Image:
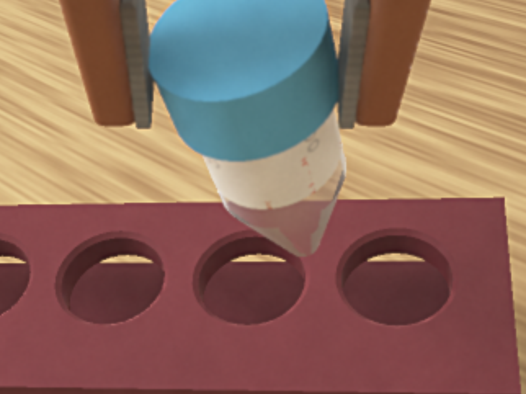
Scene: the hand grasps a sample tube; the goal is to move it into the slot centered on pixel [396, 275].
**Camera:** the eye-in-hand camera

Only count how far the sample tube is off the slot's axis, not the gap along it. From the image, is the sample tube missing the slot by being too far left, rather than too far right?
Yes
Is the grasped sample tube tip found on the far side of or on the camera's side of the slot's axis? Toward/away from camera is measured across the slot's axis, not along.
Camera's side
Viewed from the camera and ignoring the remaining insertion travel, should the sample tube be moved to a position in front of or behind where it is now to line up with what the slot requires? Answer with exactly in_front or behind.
behind
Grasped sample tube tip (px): (304, 244)
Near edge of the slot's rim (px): (399, 322)
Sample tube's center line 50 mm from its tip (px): (238, 44)
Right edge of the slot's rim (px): (453, 273)
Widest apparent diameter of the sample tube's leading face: 29 px
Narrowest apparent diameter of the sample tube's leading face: 23 px
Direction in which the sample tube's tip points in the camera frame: [0.25, 0.50, 0.83]
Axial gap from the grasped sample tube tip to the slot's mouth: 17.8 mm
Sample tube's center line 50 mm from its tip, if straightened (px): (283, 36)
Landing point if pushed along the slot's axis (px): (309, 296)
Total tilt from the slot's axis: 7.6°
